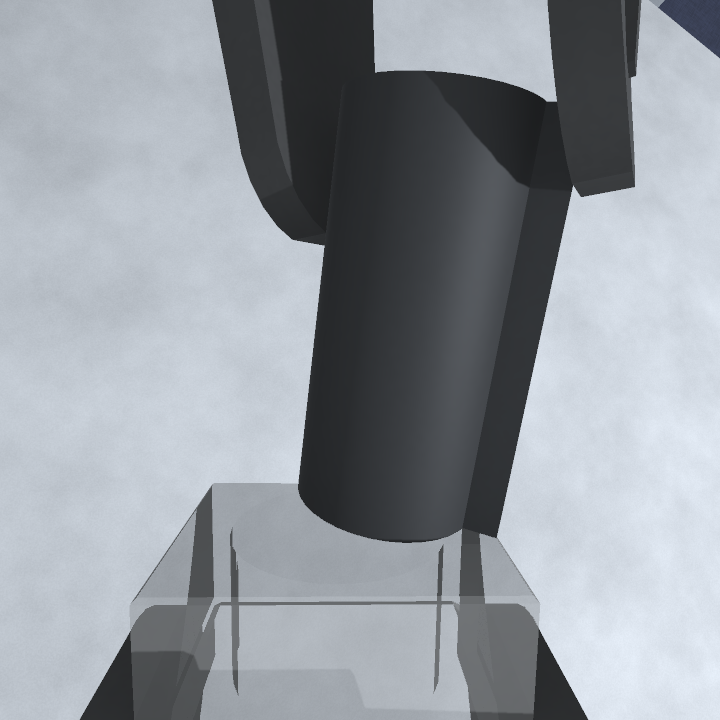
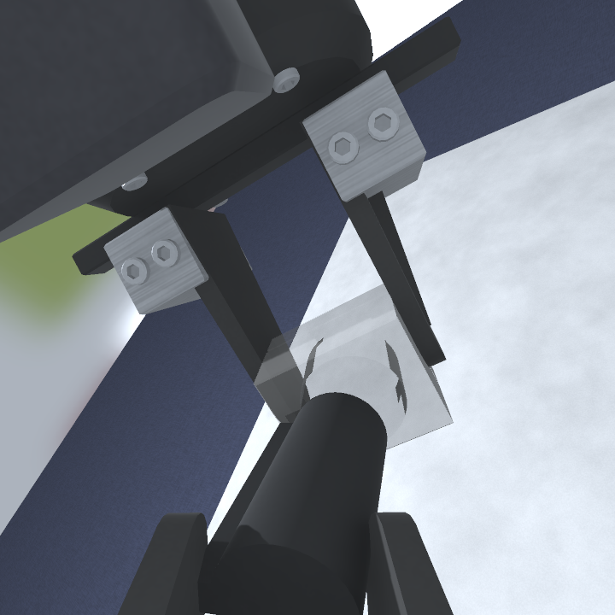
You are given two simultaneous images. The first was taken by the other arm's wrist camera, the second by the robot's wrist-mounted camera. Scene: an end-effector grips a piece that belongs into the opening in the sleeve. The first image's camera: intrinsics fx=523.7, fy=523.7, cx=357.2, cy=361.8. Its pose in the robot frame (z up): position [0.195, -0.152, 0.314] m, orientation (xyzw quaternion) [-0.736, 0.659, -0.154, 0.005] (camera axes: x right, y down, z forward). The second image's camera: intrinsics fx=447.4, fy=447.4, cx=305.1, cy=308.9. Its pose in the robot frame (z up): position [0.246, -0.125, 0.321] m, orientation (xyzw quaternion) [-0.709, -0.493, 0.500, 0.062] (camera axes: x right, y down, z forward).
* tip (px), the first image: [384, 492]
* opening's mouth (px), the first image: [338, 526]
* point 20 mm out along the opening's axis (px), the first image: [340, 323]
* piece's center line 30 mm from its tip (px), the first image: [429, 197]
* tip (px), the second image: [340, 434]
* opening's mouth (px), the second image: [352, 404]
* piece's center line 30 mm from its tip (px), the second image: [300, 555]
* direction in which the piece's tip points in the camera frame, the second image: [0.25, -0.27, 0.93]
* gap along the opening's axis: 2 mm
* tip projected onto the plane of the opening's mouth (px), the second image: [340, 428]
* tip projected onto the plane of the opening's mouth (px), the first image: [383, 511]
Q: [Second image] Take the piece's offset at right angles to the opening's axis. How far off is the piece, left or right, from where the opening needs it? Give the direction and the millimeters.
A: 2 mm left
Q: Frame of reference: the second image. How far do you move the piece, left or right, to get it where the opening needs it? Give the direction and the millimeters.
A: 2 mm right
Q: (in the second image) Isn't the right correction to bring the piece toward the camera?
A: Yes
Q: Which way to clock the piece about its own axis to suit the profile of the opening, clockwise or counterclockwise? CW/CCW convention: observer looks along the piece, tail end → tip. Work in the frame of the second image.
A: counterclockwise
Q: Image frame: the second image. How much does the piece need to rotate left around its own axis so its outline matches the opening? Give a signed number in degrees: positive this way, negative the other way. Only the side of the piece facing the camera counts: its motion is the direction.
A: +22
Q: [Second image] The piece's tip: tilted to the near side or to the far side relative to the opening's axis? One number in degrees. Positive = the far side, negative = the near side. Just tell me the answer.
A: +3
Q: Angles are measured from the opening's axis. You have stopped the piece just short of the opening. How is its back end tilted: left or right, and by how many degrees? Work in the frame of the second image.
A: Left, 9°
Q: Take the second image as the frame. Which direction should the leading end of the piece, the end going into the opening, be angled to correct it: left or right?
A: left
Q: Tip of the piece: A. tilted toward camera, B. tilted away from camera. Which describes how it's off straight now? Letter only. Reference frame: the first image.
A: B
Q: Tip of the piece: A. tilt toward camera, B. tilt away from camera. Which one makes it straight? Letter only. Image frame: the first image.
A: A
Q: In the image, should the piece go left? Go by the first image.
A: Yes
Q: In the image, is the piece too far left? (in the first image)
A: No
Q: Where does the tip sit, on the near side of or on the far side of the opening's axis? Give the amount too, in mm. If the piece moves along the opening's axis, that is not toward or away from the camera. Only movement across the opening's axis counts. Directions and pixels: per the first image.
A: far side, 4 mm
